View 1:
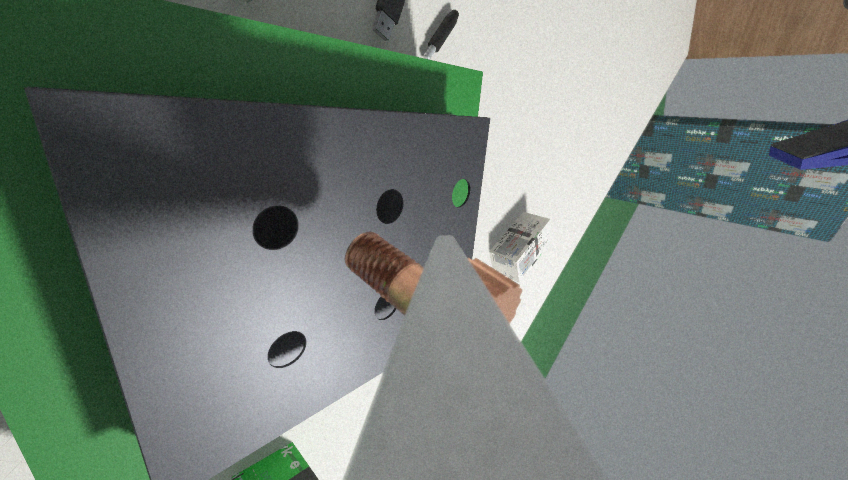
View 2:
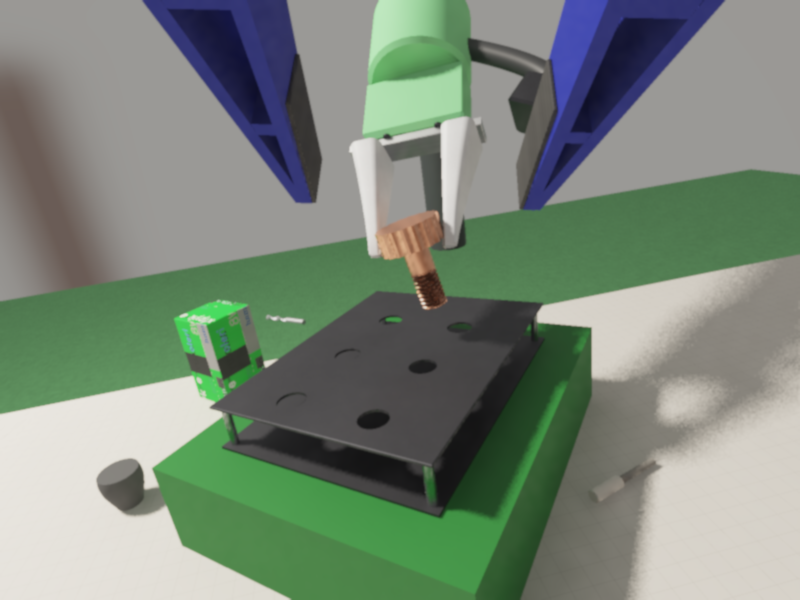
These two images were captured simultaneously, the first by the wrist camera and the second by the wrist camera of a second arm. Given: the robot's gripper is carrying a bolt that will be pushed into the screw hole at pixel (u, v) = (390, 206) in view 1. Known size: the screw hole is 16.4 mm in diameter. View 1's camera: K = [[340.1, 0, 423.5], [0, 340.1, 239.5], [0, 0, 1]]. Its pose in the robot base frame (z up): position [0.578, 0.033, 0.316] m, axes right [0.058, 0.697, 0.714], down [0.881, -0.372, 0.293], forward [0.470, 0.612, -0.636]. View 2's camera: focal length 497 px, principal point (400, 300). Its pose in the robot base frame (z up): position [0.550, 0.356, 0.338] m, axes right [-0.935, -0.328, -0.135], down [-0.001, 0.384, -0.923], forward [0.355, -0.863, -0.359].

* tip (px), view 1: (361, 250)
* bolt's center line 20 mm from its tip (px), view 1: (400, 280)
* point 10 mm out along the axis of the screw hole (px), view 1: (405, 211)
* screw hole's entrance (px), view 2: (422, 366)
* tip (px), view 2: (435, 304)
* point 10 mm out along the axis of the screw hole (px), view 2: (420, 350)
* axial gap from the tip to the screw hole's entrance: 2.39 cm
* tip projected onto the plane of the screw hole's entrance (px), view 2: (439, 339)
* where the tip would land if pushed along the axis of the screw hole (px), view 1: (326, 231)

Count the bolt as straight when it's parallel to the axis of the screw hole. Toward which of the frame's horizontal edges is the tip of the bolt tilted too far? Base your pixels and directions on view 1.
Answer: Toward the top edge

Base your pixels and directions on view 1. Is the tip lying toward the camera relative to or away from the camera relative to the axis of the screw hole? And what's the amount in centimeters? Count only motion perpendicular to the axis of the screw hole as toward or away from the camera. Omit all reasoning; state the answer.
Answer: toward, 2.67 cm

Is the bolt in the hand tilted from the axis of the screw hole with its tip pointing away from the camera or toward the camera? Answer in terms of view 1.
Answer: toward

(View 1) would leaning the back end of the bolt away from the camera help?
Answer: no

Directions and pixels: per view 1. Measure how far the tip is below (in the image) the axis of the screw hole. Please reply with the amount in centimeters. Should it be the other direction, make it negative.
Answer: 2.04

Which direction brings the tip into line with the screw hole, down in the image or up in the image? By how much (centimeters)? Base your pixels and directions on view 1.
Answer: up, 2.04 cm
